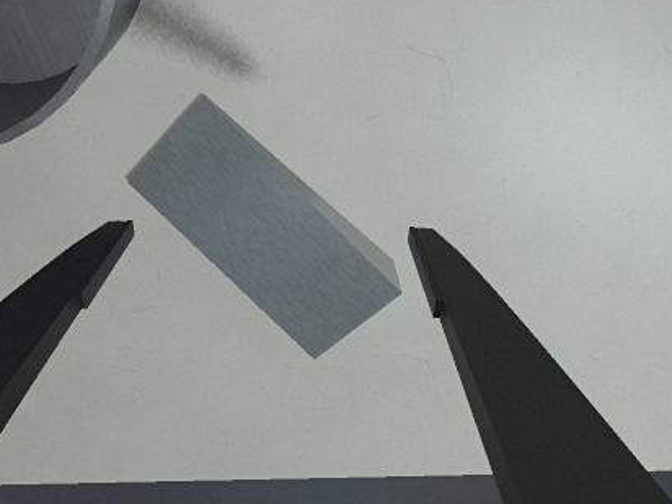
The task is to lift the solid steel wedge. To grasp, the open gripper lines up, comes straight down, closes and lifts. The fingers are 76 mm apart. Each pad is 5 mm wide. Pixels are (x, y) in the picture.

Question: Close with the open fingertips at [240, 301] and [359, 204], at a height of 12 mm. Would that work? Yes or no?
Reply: Yes
